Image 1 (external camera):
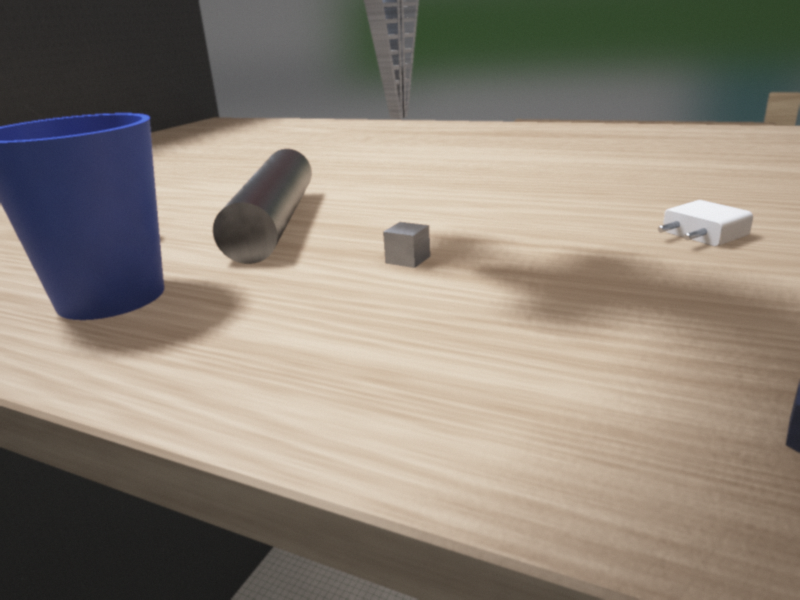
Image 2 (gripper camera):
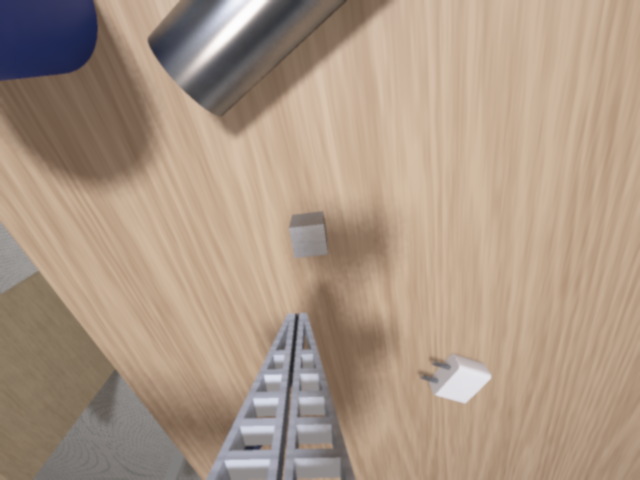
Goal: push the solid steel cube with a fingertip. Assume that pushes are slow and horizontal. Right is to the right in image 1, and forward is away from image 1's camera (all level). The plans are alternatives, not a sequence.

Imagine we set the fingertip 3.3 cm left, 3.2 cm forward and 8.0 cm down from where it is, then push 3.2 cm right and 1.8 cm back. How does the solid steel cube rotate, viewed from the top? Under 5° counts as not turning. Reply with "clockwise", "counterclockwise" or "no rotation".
clockwise

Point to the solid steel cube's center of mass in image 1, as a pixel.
(407, 244)

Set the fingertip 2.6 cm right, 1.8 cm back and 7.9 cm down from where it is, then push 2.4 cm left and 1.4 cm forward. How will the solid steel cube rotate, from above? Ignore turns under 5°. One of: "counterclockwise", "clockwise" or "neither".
clockwise

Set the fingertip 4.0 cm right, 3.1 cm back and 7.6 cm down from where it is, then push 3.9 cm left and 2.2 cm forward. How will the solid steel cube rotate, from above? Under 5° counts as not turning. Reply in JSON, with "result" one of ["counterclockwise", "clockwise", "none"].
{"result": "clockwise"}
